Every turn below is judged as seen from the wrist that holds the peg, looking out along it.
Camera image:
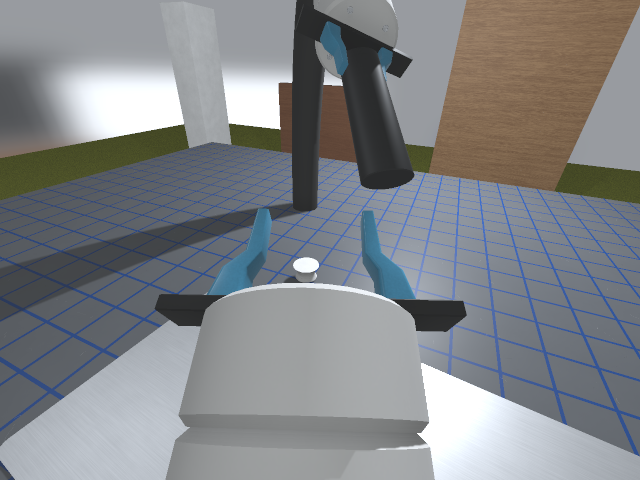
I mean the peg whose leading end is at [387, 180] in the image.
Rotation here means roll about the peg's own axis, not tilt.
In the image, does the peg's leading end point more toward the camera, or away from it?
toward
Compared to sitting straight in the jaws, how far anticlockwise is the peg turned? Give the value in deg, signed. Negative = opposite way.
-29
